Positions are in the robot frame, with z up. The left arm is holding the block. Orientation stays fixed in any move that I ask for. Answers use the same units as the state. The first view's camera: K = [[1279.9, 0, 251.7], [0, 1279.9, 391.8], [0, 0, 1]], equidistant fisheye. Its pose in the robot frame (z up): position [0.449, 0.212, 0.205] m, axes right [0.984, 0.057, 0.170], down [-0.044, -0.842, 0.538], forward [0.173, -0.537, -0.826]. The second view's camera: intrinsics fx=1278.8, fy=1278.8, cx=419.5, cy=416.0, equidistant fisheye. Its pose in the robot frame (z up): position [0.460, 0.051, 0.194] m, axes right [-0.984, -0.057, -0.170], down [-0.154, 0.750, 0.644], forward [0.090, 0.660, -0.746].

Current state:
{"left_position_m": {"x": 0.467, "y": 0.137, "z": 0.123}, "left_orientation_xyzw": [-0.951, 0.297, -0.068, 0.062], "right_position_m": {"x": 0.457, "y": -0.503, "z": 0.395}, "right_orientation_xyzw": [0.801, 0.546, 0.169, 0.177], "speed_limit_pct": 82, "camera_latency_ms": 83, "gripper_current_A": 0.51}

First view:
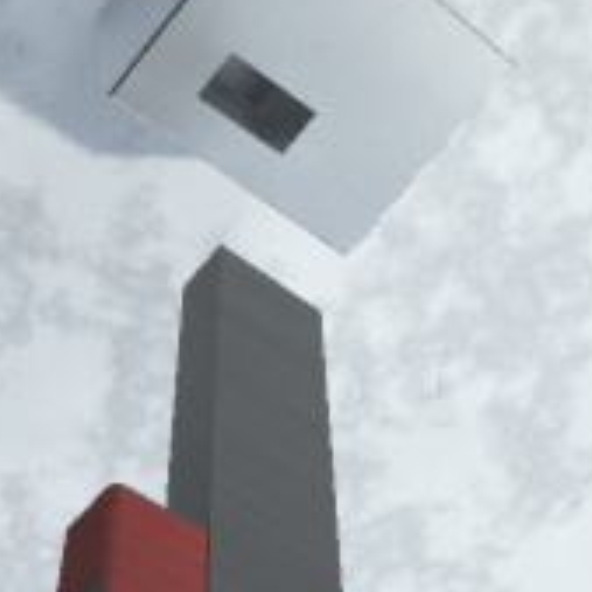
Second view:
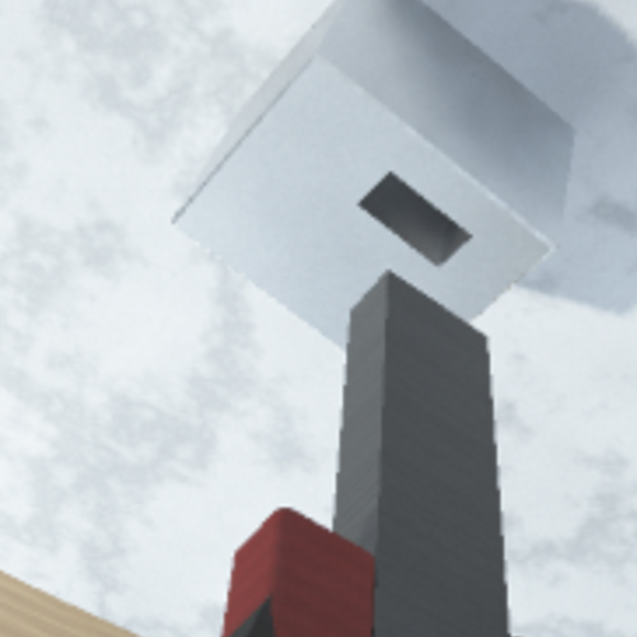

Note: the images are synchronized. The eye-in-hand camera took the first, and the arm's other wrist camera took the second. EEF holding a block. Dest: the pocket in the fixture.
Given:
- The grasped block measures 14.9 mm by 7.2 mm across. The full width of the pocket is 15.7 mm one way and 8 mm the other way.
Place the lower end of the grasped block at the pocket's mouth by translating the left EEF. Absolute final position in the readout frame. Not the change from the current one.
{"x": 0.474, "y": 0.147, "z": 0.086}
